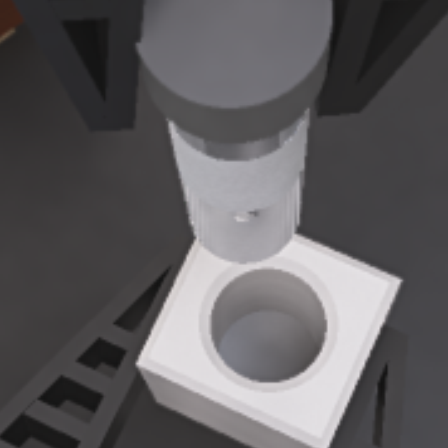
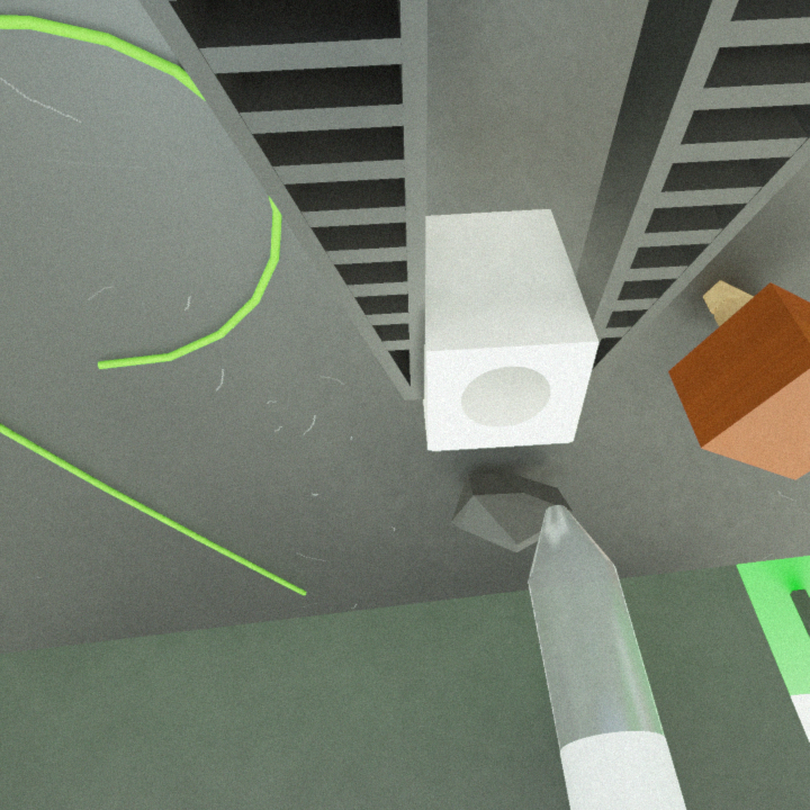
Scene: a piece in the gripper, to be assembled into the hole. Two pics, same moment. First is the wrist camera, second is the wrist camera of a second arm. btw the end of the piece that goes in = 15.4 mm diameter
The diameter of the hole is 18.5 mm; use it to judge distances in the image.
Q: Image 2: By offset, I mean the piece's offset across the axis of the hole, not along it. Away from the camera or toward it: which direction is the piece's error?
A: Away from the camera.
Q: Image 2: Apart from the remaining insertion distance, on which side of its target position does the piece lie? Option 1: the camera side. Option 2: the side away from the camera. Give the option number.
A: 2
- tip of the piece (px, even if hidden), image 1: (245, 233)
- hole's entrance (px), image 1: (268, 323)
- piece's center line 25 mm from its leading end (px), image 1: (242, 187)
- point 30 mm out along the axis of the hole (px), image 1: (267, 283)
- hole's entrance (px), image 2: (507, 404)
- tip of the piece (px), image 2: (555, 510)
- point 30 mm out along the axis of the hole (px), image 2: (533, 532)
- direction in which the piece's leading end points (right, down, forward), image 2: [-0.06, -0.75, 0.66]
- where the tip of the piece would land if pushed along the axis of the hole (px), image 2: (535, 424)
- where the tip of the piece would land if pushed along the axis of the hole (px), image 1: (248, 265)
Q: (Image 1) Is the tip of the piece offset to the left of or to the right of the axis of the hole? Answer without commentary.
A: left
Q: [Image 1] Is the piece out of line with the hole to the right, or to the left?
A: left
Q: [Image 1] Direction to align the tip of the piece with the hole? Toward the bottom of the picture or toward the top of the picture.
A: down
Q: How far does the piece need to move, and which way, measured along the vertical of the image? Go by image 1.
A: 9.3 mm toward the bottom
